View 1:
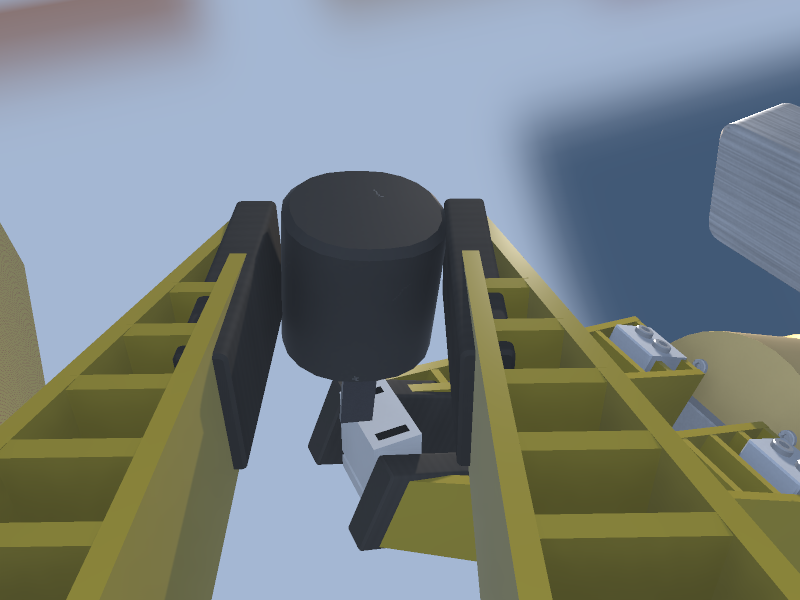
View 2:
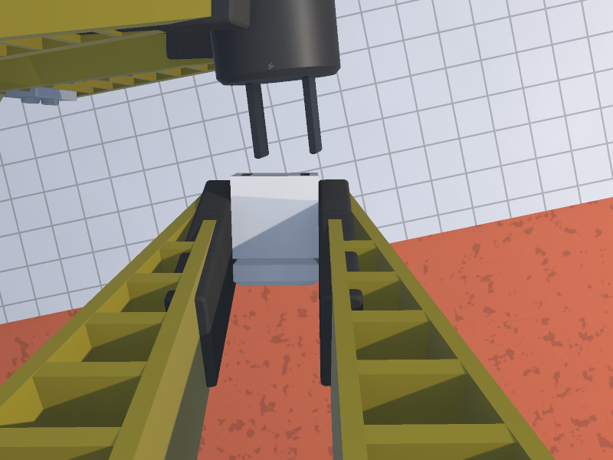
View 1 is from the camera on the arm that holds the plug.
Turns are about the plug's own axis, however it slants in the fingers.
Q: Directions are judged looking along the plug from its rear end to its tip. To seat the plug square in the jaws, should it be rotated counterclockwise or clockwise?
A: clockwise
